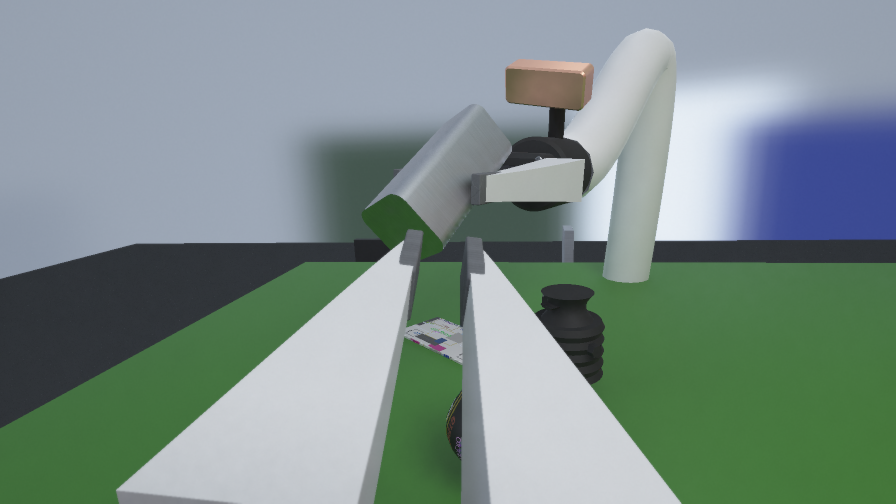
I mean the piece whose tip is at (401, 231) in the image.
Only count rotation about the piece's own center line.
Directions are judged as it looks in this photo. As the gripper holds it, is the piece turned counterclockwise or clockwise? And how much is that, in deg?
counterclockwise, 29°

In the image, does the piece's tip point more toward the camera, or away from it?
toward
